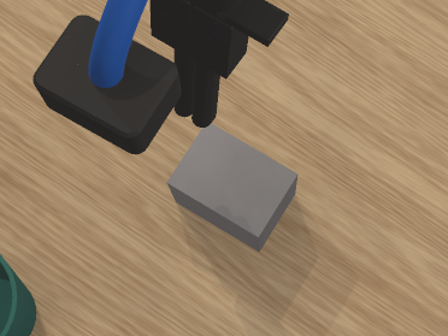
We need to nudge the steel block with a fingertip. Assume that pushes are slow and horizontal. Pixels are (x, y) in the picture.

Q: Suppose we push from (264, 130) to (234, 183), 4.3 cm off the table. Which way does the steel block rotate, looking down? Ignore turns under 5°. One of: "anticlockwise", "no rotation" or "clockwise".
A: no rotation
